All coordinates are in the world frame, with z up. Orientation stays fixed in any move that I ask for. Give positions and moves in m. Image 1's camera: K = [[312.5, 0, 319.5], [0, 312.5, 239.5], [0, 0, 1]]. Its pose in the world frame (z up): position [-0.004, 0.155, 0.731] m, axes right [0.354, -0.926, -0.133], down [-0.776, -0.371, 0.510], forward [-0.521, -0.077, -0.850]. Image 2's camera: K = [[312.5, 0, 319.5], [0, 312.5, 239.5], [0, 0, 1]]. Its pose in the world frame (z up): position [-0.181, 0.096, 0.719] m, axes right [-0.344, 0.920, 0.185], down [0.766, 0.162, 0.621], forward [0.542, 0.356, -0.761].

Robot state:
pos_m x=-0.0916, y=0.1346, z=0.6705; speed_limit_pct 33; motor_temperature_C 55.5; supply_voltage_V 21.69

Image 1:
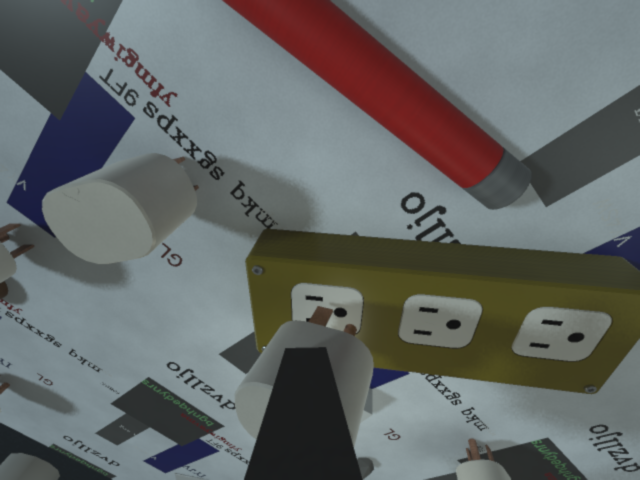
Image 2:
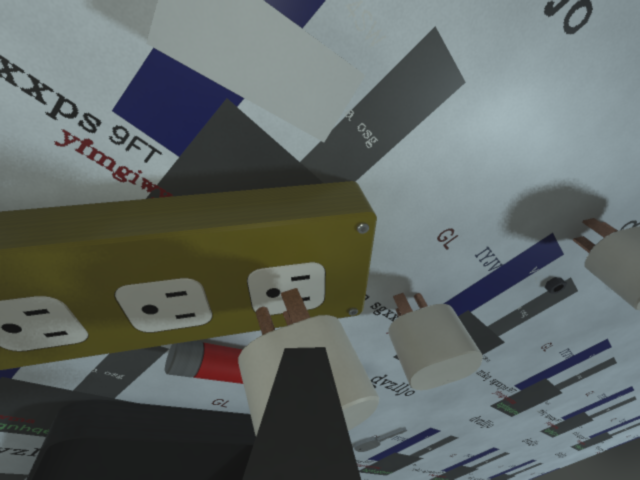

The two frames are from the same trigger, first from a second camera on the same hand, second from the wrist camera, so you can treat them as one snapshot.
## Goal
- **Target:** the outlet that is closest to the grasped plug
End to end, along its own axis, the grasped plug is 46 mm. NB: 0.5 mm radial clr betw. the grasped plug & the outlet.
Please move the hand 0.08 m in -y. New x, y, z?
x=-0.0916, y=0.0546, z=0.6705
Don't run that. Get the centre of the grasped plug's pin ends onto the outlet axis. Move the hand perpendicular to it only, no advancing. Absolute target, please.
x=-0.0931, y=0.1395, z=0.6705
